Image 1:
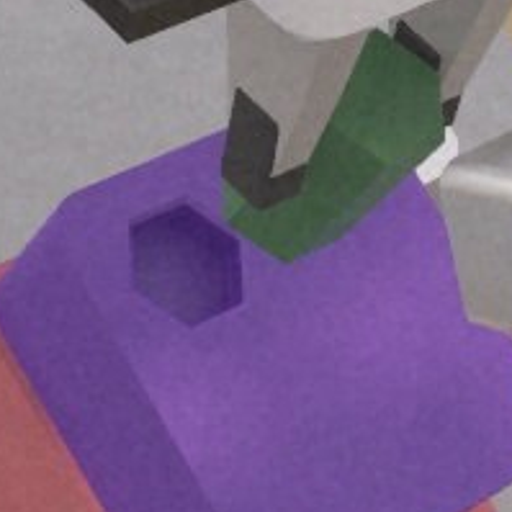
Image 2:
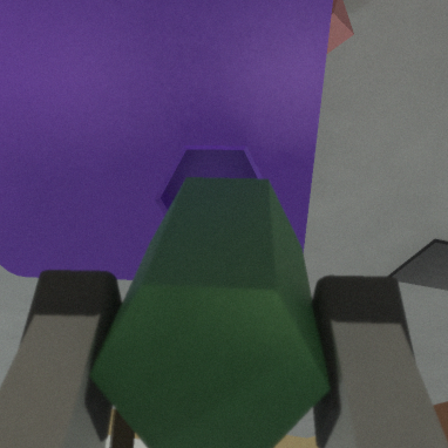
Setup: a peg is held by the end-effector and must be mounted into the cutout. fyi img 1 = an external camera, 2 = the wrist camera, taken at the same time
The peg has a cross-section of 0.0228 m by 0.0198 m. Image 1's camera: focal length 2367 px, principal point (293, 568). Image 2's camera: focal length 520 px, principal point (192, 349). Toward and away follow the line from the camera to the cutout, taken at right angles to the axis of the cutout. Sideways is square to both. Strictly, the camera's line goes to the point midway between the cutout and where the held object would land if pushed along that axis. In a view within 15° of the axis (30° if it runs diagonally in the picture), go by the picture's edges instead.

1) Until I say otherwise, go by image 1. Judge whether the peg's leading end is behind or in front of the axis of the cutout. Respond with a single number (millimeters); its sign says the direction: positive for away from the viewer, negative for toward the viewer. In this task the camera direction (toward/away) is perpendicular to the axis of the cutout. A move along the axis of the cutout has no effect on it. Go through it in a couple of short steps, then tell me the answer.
Image 1: tip at (279, 199), cutout at (189, 262)
Image 2: tip at (225, 244), cutout at (213, 200)
Let g be the gap along the axis, d the offset away from image 1's camera, and s the offset to the right in image 1
s ≈ 3.2 mm
In image 1 it looks 17.1 mm out along the axis: 0.55 g + 0.84 d - 0.01 s = 17.1
In image 2 it looks 2.5 mm across the axis (right is positive): -0.92 d - 0.4 s = 2.5
Solving: g = 37.4 mm, d = -4.1 mm
Final answer: -4.1
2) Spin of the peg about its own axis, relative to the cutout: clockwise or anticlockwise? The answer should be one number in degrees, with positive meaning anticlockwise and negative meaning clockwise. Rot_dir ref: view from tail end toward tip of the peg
0
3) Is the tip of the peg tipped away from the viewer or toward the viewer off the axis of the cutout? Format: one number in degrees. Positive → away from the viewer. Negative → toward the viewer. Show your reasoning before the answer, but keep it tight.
If it were straight, the peg would be seen about 36° from end-on
It's seen about 38° from end-on
Its tail end leans 38 - 36 = 2° away from the viewer, so its tip points toward the viewer
Final answer: -2
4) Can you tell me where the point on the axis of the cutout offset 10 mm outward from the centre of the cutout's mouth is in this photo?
(212, 239)
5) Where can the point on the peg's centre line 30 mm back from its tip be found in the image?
(368, 111)
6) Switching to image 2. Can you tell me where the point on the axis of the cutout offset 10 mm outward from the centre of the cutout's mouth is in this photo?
(212, 215)
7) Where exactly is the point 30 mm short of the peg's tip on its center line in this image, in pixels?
(210, 354)
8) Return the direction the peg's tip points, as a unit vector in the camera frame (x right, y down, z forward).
[0.10, -0.54, 0.83]
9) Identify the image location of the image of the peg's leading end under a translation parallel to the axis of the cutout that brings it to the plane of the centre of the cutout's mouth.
(228, 180)
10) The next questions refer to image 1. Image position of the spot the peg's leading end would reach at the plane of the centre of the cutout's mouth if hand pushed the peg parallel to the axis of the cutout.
(189, 290)
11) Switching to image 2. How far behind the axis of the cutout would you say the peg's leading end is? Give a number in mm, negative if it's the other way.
-4.5
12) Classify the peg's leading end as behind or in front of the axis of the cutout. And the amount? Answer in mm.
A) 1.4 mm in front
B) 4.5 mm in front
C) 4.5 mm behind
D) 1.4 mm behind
B
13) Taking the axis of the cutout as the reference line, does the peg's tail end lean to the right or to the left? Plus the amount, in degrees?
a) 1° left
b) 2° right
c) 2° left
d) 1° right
c
